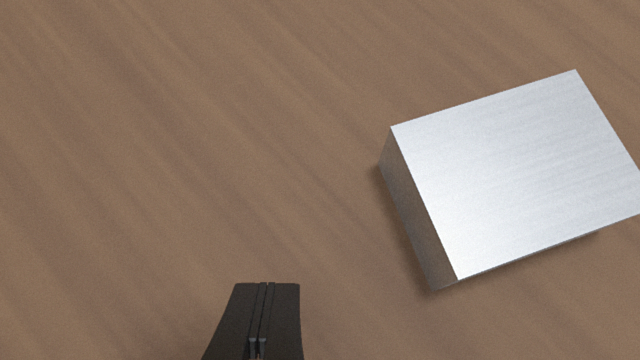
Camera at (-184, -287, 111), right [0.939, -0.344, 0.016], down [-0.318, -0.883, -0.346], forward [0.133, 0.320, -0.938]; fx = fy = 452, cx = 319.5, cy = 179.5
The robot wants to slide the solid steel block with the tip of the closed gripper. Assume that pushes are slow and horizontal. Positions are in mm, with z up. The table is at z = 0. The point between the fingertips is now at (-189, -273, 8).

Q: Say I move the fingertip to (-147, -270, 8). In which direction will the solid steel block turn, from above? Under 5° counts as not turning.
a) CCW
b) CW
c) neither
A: c

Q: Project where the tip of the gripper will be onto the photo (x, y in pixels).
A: (434, 215)
